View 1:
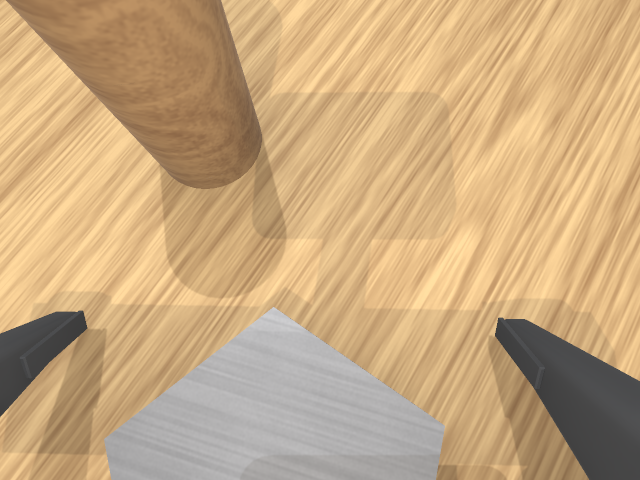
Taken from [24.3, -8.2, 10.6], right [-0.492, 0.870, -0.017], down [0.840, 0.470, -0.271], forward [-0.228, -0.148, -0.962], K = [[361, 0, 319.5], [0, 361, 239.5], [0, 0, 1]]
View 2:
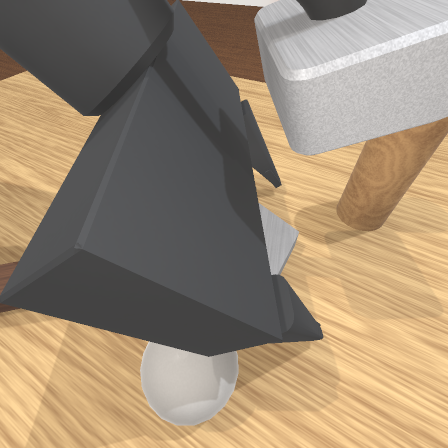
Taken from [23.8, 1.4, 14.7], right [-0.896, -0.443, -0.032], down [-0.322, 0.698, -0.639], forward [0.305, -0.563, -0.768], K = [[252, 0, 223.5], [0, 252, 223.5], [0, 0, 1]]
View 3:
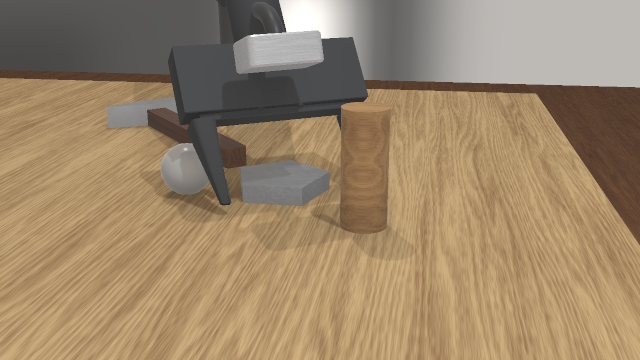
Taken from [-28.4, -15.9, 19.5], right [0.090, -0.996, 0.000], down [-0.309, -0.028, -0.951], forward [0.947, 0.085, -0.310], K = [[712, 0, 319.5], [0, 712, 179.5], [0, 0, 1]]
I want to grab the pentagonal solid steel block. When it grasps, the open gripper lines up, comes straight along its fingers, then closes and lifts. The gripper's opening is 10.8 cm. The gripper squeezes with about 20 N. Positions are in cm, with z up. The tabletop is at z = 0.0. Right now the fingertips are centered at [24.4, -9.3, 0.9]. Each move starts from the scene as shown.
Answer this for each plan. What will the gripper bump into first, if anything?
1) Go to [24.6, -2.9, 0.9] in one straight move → The pentagonal solid steel block
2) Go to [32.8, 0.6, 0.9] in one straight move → The ball
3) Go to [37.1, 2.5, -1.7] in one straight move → The ball
